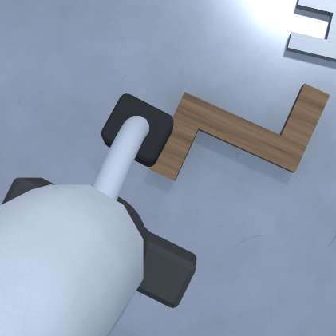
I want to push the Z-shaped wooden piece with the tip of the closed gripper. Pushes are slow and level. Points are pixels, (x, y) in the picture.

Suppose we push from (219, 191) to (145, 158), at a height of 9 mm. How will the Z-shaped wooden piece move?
It slides, and turns clockwise by about 20° (seen from above).
